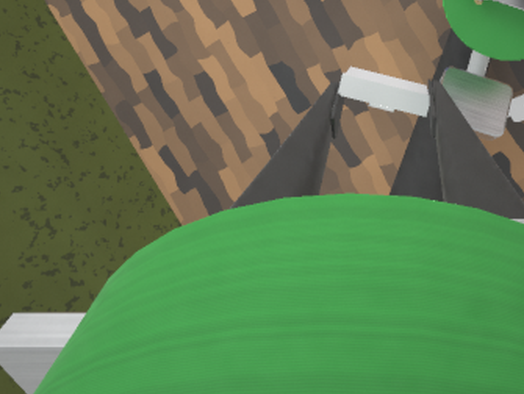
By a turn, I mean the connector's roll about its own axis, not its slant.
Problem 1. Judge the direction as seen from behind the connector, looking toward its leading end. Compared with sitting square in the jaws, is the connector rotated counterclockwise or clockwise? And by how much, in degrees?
clockwise, 15°

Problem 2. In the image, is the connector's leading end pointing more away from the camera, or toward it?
away
